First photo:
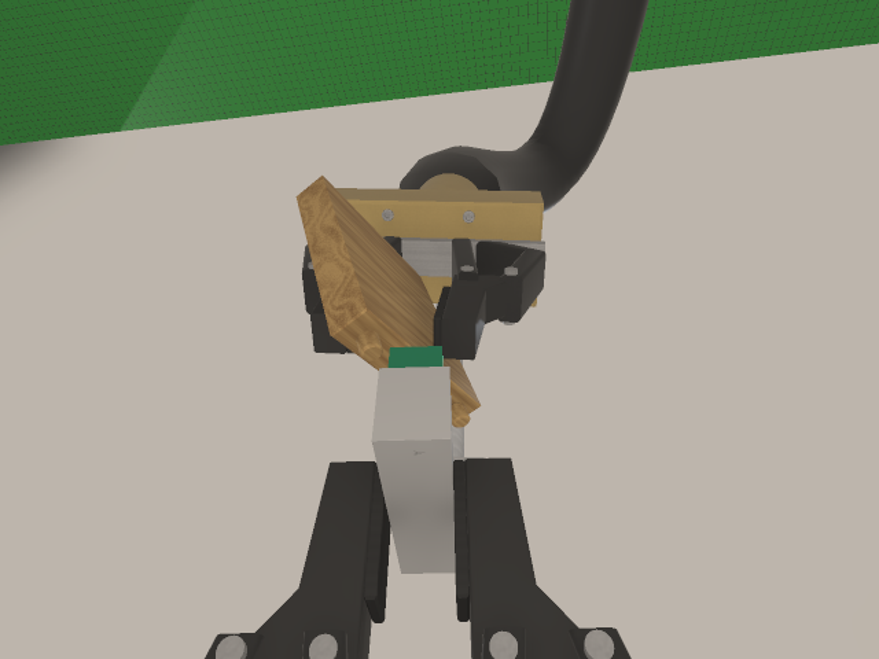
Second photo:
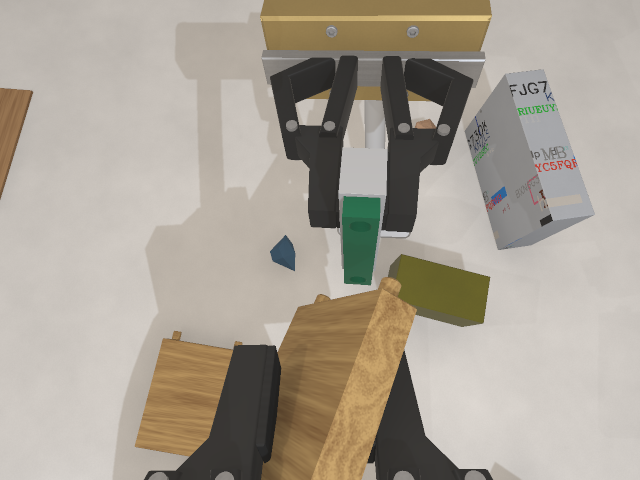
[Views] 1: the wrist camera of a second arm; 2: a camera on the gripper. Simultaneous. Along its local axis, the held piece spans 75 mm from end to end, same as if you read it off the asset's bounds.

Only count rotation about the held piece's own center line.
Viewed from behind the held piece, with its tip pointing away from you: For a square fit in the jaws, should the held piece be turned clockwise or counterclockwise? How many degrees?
counterclockwise, 31 deg
